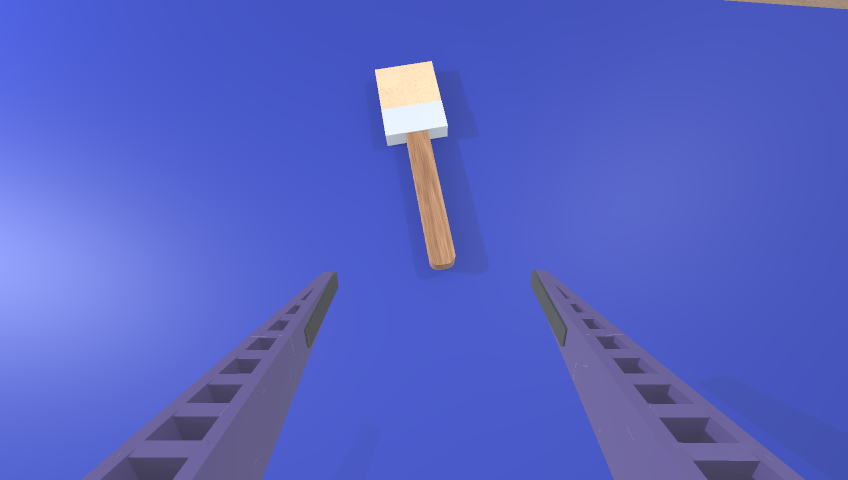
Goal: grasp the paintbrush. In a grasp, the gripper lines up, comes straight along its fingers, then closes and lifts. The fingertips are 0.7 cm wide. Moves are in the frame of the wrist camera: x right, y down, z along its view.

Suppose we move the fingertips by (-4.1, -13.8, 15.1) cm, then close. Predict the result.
A finger hits the paintbrush on the way in.

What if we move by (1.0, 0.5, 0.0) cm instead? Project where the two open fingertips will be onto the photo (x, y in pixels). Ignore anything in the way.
(360, 291) and (554, 289)

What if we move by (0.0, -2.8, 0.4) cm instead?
(340, 215) and (528, 213)

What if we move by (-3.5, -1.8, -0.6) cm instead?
(248, 237) and (448, 234)

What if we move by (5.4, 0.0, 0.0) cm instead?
(464, 279) and (659, 277)

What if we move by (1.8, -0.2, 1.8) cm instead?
(385, 270) and (558, 268)

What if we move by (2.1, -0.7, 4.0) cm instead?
(394, 257) and (546, 255)

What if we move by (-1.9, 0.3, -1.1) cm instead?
(282, 288) and (491, 287)
